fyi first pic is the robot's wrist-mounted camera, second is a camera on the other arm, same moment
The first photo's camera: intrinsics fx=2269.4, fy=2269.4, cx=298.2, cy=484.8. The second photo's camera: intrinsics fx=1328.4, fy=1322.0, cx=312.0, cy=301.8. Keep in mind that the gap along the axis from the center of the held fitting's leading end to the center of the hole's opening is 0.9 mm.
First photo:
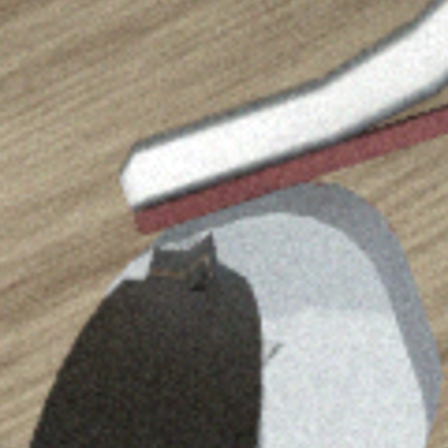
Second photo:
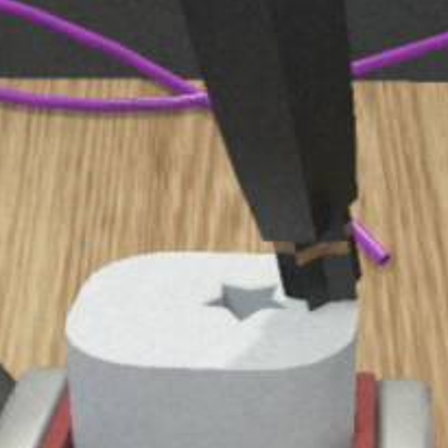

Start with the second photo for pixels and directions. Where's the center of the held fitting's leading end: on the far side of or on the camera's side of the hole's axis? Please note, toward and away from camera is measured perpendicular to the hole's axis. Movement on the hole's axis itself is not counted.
Camera's side
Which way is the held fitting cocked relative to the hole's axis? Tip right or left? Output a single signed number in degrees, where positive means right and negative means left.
11.2
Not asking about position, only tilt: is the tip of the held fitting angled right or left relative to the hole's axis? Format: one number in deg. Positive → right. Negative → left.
11.2
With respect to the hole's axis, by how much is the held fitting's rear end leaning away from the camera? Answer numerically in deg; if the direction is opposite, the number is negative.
-0.5
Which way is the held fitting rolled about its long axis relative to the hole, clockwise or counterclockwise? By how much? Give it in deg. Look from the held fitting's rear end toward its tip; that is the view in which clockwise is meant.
Clockwise, 21.6°
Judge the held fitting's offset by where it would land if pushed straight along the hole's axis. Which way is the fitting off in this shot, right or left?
It's off to the right.
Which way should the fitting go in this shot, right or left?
It should go left.
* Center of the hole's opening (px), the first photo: (229, 361)
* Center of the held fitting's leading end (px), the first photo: (196, 275)
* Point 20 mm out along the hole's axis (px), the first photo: (182, 429)
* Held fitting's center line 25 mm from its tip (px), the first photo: (164, 413)
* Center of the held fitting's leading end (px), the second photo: (326, 293)
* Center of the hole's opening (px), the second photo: (246, 298)
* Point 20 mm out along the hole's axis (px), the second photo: (243, 85)
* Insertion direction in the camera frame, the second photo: [-0.01, 0.90, 0.43]
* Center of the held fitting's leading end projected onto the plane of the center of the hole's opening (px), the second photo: (326, 301)
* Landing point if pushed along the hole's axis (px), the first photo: (198, 272)
